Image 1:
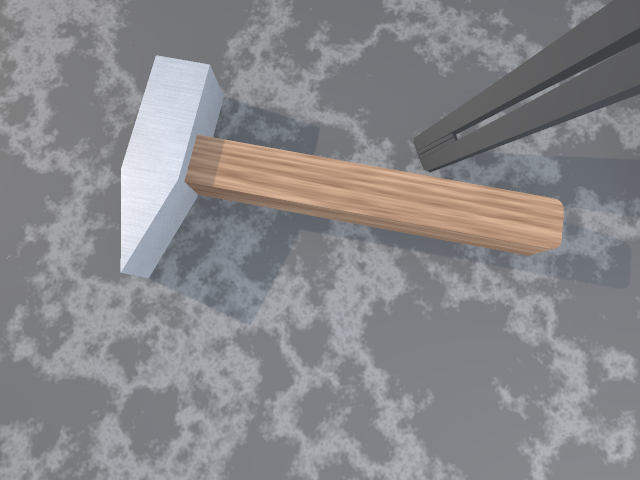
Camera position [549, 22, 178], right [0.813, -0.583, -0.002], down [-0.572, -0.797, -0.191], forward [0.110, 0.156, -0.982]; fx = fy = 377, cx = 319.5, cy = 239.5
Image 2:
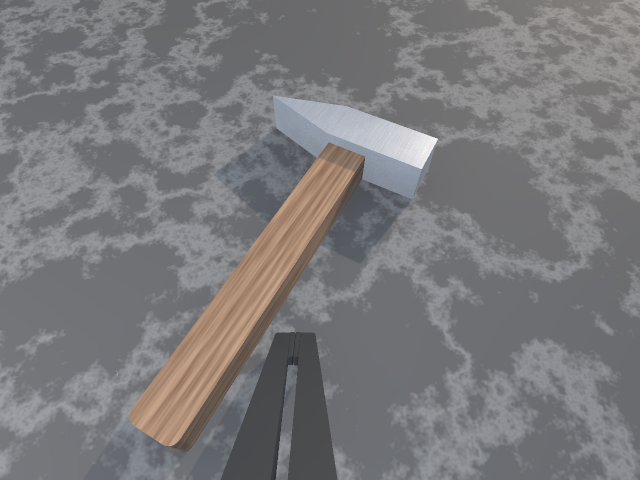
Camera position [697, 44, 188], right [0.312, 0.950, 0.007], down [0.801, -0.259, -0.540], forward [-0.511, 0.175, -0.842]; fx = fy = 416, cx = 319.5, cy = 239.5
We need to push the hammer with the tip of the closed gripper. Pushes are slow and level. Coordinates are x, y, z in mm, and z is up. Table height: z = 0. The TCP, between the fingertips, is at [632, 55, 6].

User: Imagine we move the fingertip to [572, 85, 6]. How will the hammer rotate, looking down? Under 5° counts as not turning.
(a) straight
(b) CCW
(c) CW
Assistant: c

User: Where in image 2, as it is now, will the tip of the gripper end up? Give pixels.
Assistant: [318, 216]

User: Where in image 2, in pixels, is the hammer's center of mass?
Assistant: [353, 156]
